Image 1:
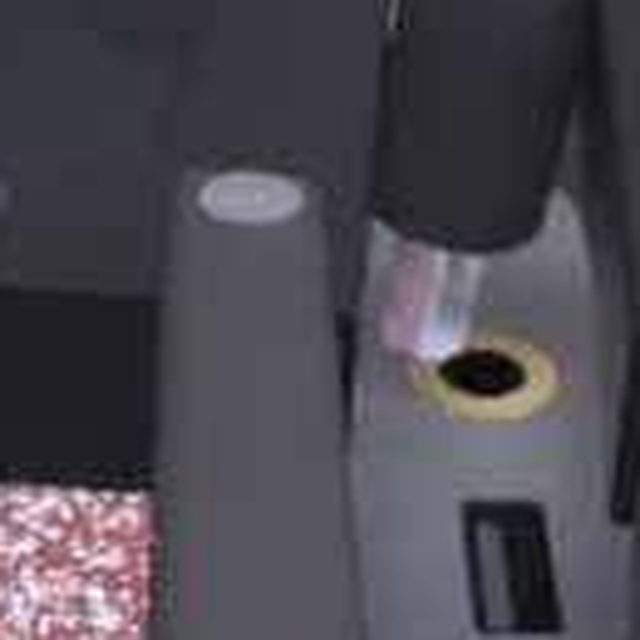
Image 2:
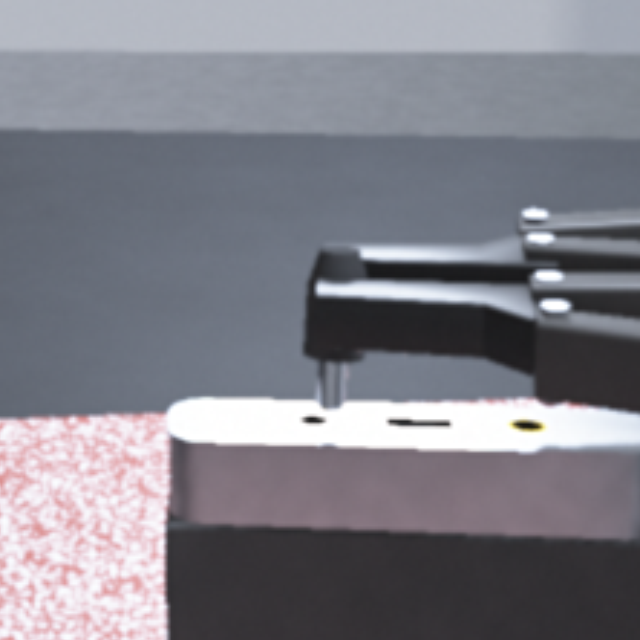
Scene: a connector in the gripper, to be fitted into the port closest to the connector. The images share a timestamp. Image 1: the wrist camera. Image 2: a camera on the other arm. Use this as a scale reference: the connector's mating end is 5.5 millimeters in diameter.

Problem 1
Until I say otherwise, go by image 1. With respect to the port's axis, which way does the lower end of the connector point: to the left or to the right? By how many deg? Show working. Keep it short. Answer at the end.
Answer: Lower end at (420, 343)
20 mm back along its center line: (481, 76)
If it were straight, that would be at (448, 65)
The difference has a component of 33.9 px to the right
At about 16.66 px/mm, that's 33.9 / 16.66 = 2.0 mm
Its upper end leans asin(2.0 / 20) = 6° that way, so its lower end points to the left
Final answer: 6° left
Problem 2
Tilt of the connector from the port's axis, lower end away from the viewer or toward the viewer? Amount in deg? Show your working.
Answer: Lower end at (420, 343)
20 mm back along its center line: (481, 76)
If it were straight, that would be at (448, 65)
The difference has a component of 5.2 px toward the viewer
At about 7.43 px/mm, that's 5.2 / 7.43 = 0.7 mm
Its upper end leans asin(0.7 / 20) = 2° that way, so its lower end points away from the viewer
Final answer: 2° away
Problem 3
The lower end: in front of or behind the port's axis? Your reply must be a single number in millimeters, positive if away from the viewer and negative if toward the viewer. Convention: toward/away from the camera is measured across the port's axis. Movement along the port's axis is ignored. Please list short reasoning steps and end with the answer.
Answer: Image 1: lower end at (420, 343), port at (482, 373)
Image 2: lower end at (329, 409), port at (313, 420)
Let g be the gap along the axis, d the offset away from image 1's camera, and s the offset to the right in image 1
s ≈ -4.3 mm
In image 1 it looks 1.5 mm out along the axis: 0.83 g + 0.56 d + 0.01 s = 1.5
In image 2 it looks 3.1 mm across the axis (right is positive): -1.0 d + 0.09 s = 3.1
Solving: g = 4.2 mm, d = -3.5 mm
Final answer: -3.5
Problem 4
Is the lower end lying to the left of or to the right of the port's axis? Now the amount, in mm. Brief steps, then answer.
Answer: Lower end at (420, 343), port at (482, 373)
Gap along the axis ≈ 4.2 mm
Pushed straight in, it lands at (415, 396)
Its miss has a component of 64.6 px to the left
Scale that way ≈ 15.16 px/mm
Offset = 64.6 / 15.16 = 4.3 mm
Final answer: 4.3 mm left
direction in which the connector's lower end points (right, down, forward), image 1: [-0.19, 0.86, 0.48]
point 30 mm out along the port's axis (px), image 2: (315, 275)
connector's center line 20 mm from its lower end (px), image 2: (336, 309)
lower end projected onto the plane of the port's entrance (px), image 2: (329, 430)
